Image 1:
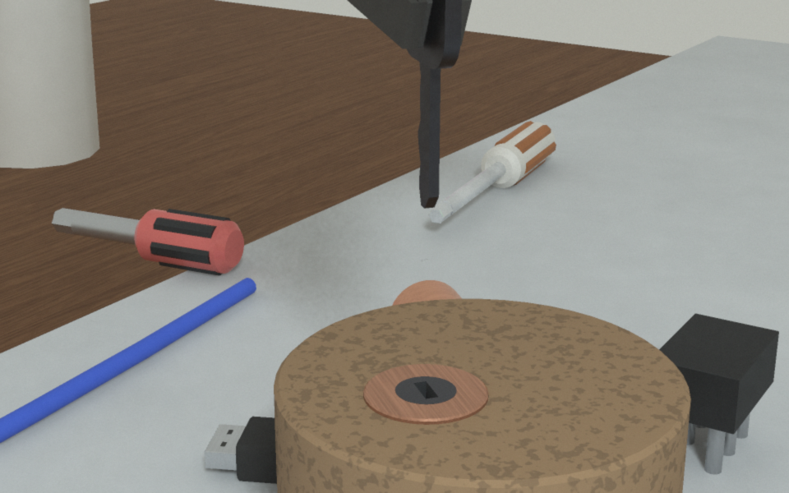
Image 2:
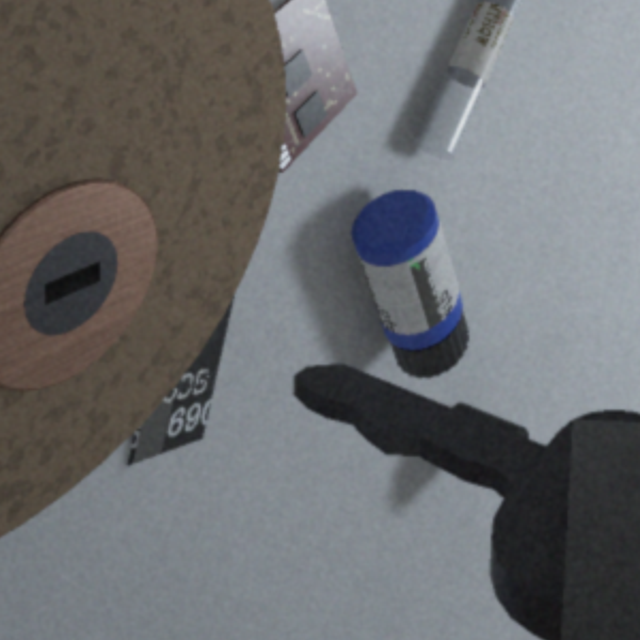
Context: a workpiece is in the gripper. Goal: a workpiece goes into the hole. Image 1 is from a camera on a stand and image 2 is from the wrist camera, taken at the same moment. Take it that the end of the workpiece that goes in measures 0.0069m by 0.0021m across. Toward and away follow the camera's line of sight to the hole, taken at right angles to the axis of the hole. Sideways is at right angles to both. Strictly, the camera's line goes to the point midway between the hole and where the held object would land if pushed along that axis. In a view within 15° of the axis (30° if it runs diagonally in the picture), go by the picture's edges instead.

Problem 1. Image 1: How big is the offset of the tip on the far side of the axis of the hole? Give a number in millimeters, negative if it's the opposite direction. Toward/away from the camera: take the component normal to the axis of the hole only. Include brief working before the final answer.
Image 1: tip at (427, 206), hole at (425, 390)
Image 2: tip at (299, 380), hole at (73, 282)
Let g be the gap along the axis, d the offset away from image 1's camera, and s the offset to the right in image 1
s ≈ 0.0 mm
In image 1 it looks 36.2 mm out along the axis: 0.89 g + 0.45 d = 36.2
In image 2 it looks 26.1 mm out along the axis: 0.64 g - 0.72 d - 0.26 s = 26.1
Solving: g = 40.7 mm, d = -0.1 mm
So: -0.1

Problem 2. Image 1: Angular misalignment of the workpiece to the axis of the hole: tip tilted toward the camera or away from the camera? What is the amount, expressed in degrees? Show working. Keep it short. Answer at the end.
If it were straight, the workpiece would be seen about 72° from end-on
It's seen about 71° from end-on
Its back end leans 72 - 71 = 1° toward the camera, so its tip points away from the camera
So: away, 1°
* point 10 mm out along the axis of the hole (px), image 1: (426, 346)
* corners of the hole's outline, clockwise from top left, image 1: (413, 383), (426, 381), (438, 397), (425, 399)
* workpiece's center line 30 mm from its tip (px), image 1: (429, 57)
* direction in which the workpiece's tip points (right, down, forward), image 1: [0.00, 0.94, 0.34]
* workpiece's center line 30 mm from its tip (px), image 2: (541, 483)
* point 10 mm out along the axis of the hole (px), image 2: (121, 303)
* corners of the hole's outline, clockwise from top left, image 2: (44, 283), (100, 260), (99, 281), (44, 305)
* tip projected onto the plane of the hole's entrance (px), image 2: (73, 282)
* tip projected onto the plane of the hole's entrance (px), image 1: (425, 390)
